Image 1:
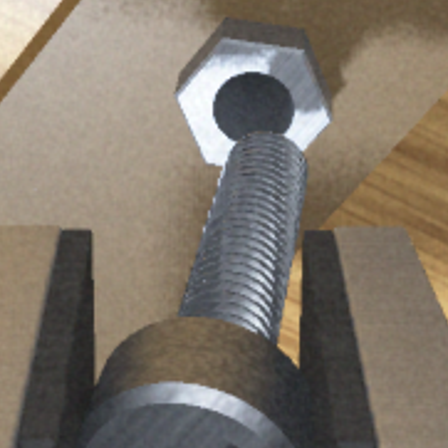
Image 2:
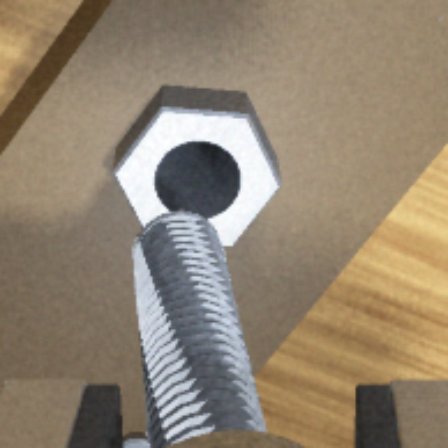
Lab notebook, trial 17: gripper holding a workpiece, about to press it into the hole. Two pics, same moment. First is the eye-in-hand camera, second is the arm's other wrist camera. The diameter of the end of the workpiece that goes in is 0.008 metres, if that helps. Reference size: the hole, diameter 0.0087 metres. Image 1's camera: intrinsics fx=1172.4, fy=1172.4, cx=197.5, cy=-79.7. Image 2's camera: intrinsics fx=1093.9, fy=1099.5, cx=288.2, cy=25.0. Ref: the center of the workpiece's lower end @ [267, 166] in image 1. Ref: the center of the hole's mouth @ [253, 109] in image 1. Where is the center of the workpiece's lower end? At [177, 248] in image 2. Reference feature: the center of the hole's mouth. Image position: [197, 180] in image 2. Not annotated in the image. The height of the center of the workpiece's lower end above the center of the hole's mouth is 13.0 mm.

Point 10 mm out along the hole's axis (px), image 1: [249, 154]
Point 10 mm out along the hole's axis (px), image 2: [198, 229]
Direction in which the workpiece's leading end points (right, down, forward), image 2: [-0.17, -0.30, 0.94]
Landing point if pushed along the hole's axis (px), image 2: [179, 184]
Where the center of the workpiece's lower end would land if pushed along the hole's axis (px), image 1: [270, 107]
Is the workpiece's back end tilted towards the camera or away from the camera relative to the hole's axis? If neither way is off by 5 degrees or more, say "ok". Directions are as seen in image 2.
ok
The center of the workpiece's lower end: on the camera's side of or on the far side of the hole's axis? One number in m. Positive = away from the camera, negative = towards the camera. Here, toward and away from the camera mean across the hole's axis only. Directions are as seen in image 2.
+0.0003
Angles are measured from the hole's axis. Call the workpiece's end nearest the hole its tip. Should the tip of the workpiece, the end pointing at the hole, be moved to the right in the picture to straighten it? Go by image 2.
Yes
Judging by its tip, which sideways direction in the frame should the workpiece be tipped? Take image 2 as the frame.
Right
